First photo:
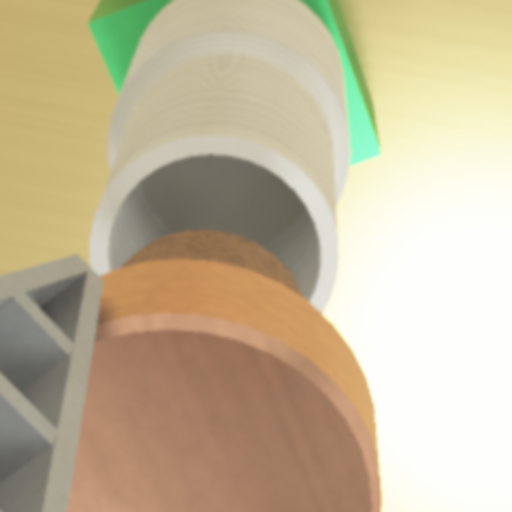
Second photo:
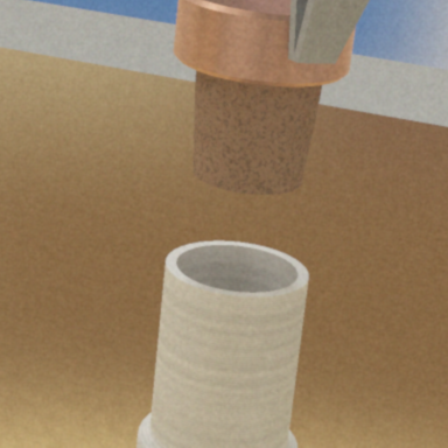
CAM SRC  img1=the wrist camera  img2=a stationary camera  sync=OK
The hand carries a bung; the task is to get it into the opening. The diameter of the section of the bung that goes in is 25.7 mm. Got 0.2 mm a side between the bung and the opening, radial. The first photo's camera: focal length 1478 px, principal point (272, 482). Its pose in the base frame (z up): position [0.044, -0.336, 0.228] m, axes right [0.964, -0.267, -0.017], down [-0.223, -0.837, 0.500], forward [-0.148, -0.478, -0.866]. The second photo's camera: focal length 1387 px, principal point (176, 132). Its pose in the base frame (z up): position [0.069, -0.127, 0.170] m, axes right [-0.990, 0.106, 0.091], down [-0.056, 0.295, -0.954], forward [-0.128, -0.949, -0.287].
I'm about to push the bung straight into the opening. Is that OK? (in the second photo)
Yes. It's lined up and straight, so guide it straight in.
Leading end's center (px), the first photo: (205, 328)
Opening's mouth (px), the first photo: (214, 258)
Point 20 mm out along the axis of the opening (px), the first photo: (205, 325)
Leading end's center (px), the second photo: (247, 176)
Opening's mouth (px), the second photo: (237, 267)
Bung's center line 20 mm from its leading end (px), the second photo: (258, 83)
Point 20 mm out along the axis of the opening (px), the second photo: (247, 178)
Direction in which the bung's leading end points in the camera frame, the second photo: [-0.10, 0.95, 0.29]
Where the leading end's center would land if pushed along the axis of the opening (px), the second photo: (237, 267)
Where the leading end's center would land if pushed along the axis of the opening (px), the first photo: (214, 258)
